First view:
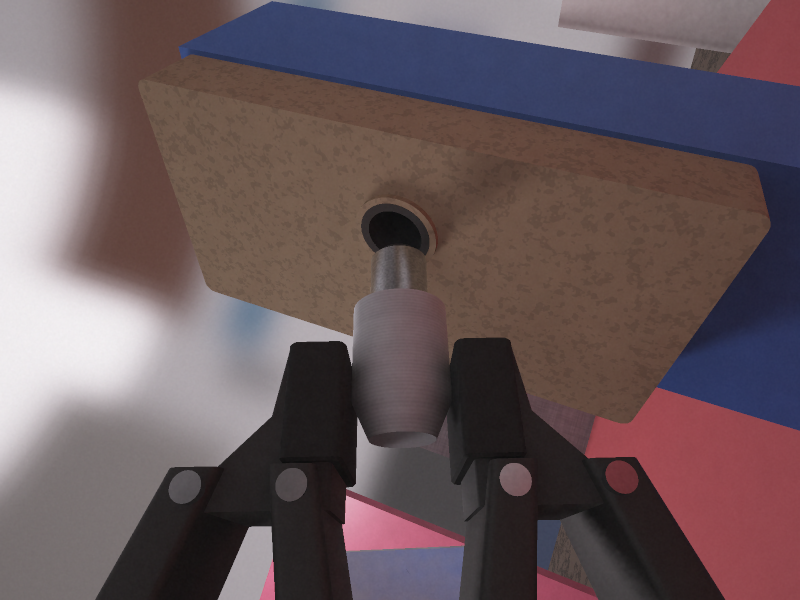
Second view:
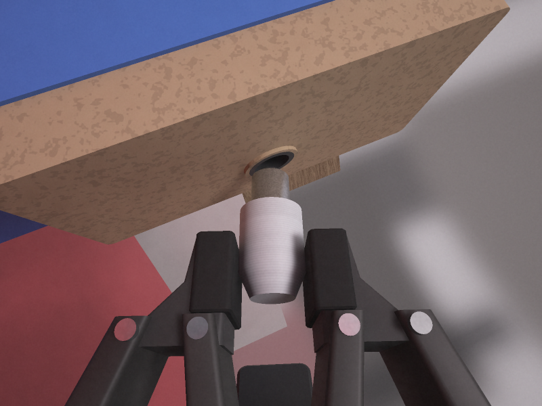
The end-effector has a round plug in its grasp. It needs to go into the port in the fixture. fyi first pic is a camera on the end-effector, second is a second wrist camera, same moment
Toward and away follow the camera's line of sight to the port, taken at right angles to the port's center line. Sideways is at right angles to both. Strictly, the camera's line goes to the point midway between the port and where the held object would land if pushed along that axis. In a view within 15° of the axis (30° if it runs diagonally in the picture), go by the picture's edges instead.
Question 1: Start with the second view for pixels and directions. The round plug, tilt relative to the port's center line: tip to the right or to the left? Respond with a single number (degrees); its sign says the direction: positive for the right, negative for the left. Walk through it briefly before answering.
Tip at (270, 174)
30 mm back along its center line: (272, 263)
If it were straight, that would be at (309, 261)
The difference has a component of 33.1 px to the left
At about 3.45 px/mm, that's 33.1 / 3.45 = 9.6 mm
Its rear end leans asin(9.6 / 30) = 19° that way, so its tip points to the right
So: 19
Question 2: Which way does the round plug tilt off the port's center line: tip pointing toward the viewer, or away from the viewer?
Away
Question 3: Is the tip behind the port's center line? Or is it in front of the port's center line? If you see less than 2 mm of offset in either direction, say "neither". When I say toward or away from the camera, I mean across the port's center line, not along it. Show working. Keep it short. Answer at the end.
The second view: tip at (270, 174), port at (271, 164)
The first view: tip at (398, 254), port at (394, 235)
Let g be the gap along the axis, d the offset away from the second view's camera, and s the offset to the right in the second view
s ≈ -1.9 mm
In the second view it looks 2.5 mm out along the axis: 0.95 g + 0.32 d = 2.5
In the first view it looks 3.1 mm out along the axis: 0.68 g - 0.61 d + 0.42 s = 3.1
Solving: g = 3.5 mm, d = -2.5 mm
So: In front
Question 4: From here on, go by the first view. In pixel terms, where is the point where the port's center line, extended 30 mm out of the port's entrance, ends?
(333, 331)
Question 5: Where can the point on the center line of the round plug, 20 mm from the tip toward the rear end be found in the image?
(400, 338)
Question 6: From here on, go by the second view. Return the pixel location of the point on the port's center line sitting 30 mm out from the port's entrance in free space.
(309, 248)
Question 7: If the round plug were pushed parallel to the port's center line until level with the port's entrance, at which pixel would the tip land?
(265, 164)
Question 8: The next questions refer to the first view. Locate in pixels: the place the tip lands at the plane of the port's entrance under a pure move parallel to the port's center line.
(404, 245)
